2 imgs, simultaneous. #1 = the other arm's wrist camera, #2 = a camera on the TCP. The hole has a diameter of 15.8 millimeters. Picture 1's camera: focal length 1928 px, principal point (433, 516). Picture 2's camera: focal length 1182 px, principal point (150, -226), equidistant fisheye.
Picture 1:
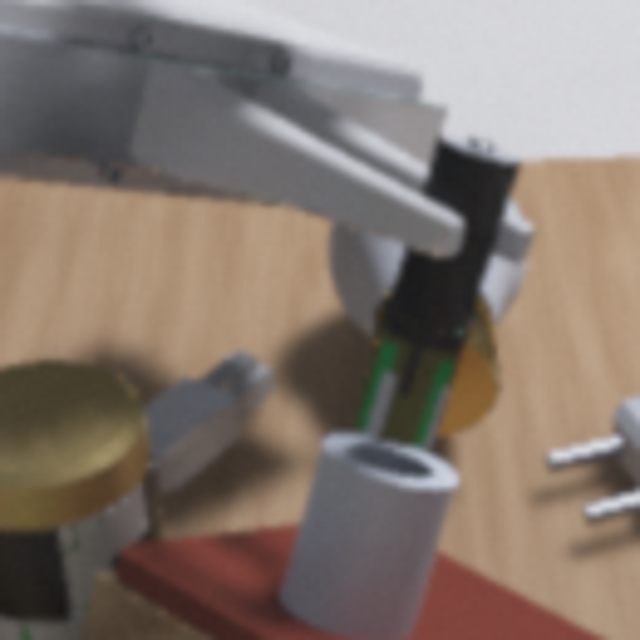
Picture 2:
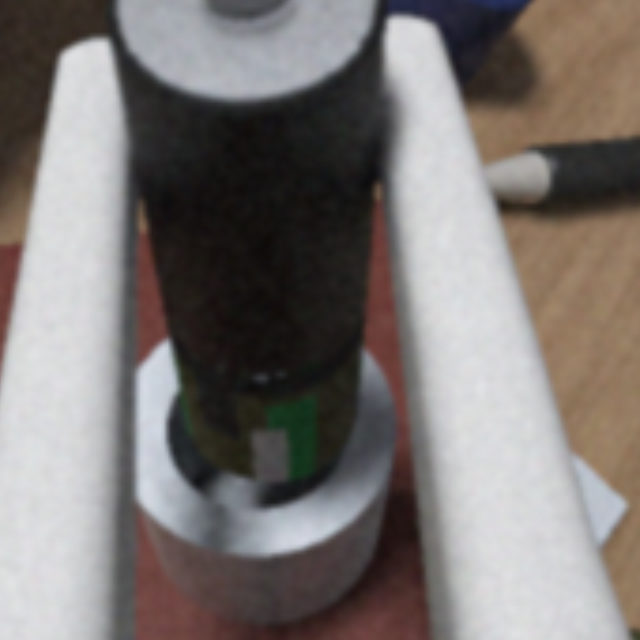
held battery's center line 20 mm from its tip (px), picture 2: (264, 291)
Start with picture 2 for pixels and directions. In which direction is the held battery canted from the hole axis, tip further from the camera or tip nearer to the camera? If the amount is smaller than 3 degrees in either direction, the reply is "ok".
ok
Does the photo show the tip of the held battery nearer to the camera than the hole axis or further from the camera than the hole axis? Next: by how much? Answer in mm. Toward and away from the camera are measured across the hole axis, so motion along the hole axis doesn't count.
0.1 mm nearer
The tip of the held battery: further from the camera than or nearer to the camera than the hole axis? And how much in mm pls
0.1 mm nearer
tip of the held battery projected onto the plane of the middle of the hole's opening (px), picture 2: (272, 426)
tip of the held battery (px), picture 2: (271, 405)
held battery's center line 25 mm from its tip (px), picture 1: (435, 294)
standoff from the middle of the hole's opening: 4.8 mm
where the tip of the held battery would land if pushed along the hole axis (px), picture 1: (385, 461)
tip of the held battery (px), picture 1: (392, 434)
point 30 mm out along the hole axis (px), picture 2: (242, 260)
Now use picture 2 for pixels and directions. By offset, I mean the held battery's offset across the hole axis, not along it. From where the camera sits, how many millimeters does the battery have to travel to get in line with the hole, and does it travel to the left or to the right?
1.3 mm, to the left
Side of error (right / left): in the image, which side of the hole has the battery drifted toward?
Right
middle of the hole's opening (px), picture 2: (257, 426)
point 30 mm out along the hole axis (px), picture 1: (439, 292)
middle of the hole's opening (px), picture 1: (390, 461)
